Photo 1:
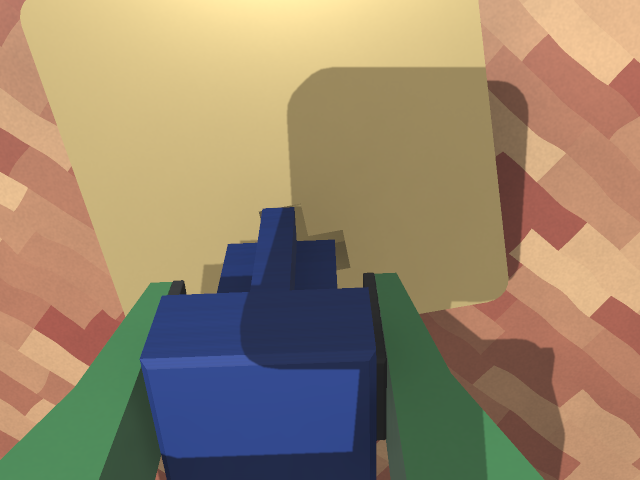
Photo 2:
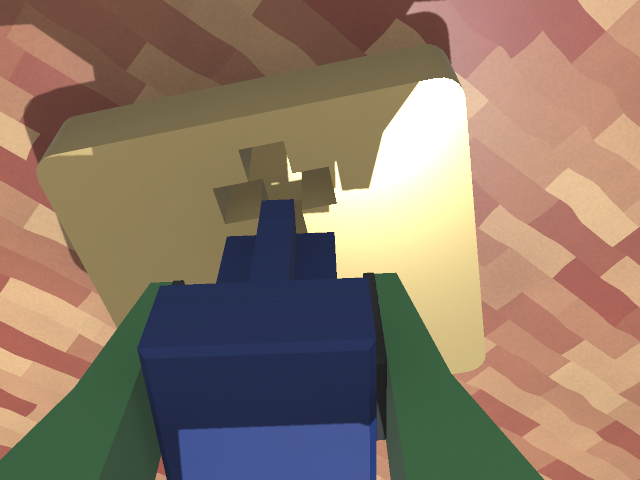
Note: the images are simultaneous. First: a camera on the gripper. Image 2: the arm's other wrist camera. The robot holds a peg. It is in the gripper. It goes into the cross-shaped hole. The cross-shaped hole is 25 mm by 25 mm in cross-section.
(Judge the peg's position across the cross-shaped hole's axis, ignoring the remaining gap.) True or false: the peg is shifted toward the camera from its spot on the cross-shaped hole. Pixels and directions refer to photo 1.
True
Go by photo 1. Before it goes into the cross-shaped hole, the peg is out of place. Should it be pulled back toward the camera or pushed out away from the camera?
Pushed out
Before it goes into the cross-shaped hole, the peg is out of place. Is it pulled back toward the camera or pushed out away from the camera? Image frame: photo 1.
Pulled back
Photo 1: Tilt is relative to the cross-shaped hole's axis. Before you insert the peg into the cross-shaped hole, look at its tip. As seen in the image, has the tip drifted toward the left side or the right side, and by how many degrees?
The left side, 2.3 degrees
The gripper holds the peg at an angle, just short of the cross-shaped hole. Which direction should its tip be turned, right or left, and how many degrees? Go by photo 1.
Right, 2.3 degrees
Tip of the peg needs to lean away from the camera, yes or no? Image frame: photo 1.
Yes
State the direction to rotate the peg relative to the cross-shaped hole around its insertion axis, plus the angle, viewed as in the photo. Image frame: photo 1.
counterclockwise, 9.1°
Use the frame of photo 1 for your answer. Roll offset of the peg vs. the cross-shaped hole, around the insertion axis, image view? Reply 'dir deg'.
cw 9.1
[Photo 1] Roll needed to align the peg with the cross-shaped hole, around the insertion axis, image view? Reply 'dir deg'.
ccw 9.1
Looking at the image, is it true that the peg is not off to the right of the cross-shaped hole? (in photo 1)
Yes
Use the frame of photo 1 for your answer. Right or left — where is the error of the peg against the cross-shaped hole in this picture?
Left
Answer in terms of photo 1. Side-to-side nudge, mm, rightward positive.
2.2 mm
